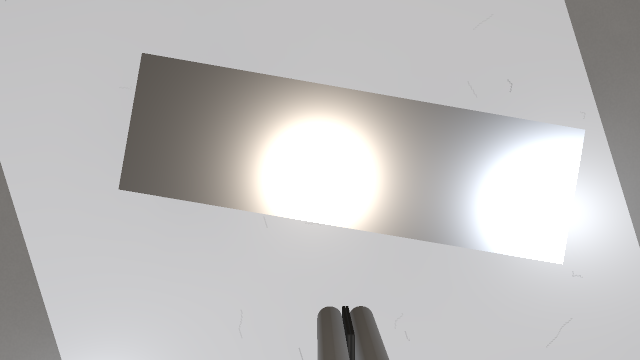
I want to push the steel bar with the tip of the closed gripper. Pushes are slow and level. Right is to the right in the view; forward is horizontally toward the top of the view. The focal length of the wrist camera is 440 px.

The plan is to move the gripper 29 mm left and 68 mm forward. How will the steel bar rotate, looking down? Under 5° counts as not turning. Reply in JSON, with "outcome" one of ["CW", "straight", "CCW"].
{"outcome": "CW"}
